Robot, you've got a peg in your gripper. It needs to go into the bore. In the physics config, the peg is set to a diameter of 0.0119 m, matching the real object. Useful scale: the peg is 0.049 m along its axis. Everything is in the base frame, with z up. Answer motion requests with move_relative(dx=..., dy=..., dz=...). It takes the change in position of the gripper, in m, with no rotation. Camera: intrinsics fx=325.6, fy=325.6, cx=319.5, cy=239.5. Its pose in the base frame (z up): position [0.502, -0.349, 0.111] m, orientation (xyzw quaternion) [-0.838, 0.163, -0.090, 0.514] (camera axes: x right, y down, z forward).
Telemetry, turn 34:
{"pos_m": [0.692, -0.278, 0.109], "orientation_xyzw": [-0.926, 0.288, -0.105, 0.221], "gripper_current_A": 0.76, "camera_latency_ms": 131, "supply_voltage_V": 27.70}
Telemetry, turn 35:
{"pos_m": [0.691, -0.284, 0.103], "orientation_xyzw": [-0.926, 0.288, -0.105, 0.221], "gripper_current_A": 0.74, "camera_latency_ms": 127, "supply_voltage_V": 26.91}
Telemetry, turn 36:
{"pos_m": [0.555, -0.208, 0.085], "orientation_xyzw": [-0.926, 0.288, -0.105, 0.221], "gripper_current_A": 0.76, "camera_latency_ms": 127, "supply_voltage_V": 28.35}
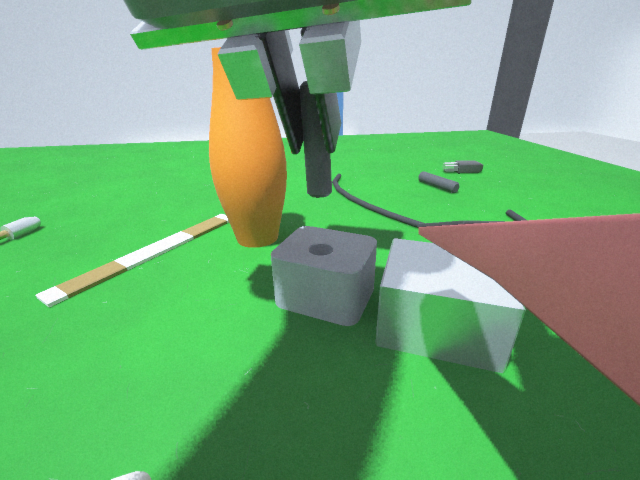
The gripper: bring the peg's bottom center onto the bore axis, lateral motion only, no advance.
move_relative(dx=0.000, dy=-0.001, dz=0.000)

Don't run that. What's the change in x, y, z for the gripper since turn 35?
[-0.136, 0.076, -0.018]

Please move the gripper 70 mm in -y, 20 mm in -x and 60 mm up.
move_relative(dx=-0.020, dy=-0.070, dz=0.060)
